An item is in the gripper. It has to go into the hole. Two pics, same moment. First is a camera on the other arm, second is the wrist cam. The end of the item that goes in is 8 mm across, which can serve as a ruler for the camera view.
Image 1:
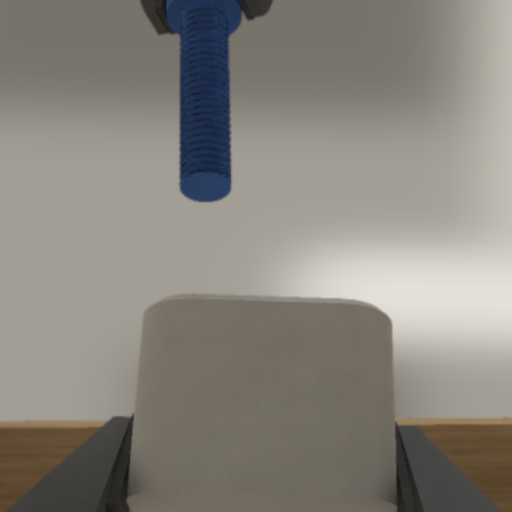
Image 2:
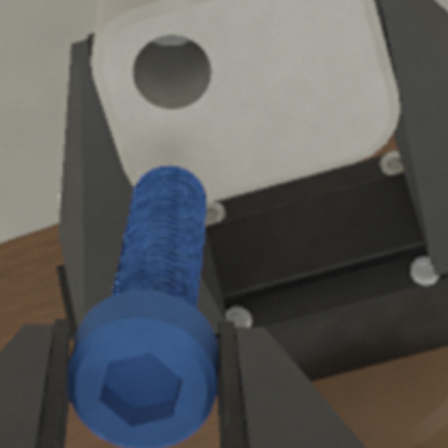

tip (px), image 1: (205, 189)
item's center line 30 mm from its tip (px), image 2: (149, 335)

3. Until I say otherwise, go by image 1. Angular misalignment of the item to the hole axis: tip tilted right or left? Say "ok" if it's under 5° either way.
ok
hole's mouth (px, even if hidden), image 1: (213, 340)

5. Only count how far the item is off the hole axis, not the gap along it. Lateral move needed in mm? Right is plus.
3 mm

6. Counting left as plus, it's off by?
3 mm
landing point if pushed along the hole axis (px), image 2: (168, 122)
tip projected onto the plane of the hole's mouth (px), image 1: (196, 324)
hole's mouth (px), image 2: (172, 72)
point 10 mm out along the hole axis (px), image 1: (217, 278)
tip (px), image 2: (170, 198)

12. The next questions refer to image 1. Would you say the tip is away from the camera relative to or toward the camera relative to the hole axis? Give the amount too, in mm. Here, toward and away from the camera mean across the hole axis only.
toward, 6 mm

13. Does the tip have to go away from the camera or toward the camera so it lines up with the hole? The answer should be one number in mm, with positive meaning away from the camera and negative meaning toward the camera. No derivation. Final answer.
+6

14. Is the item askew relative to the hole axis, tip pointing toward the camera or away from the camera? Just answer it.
toward

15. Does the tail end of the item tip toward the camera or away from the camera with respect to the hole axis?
away
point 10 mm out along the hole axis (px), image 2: (172, 102)

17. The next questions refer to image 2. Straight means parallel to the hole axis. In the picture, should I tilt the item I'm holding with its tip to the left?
Yes

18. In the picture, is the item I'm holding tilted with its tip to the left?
No
